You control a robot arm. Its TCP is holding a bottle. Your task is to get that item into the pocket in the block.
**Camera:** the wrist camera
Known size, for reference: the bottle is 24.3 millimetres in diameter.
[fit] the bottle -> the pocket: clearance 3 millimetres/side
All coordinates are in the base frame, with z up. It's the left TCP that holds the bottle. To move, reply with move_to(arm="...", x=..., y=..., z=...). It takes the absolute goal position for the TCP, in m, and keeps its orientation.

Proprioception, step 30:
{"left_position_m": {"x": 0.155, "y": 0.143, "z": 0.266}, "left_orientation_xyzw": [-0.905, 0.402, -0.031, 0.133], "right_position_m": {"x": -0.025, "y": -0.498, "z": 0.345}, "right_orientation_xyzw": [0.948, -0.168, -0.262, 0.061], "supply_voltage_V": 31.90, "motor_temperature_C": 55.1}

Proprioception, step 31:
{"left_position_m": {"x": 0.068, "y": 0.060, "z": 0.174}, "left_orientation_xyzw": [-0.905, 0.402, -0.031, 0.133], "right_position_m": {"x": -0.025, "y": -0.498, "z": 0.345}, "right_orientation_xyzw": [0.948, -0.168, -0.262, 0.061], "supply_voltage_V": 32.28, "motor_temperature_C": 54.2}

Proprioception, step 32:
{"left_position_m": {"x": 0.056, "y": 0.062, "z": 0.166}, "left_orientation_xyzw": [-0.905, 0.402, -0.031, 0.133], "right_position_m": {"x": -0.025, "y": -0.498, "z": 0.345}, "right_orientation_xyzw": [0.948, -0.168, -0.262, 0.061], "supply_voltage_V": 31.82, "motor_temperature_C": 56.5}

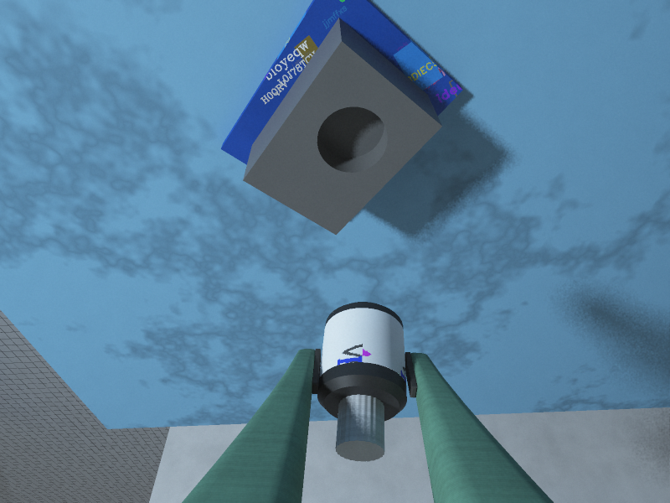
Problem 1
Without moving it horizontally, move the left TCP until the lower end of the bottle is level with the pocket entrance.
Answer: move_to(arm="left", x=0.056, y=0.062, z=0.083)

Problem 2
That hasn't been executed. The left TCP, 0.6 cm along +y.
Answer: move_to(arm="left", x=0.056, y=0.068, z=0.166)

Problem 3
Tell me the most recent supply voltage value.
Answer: 31.82 V
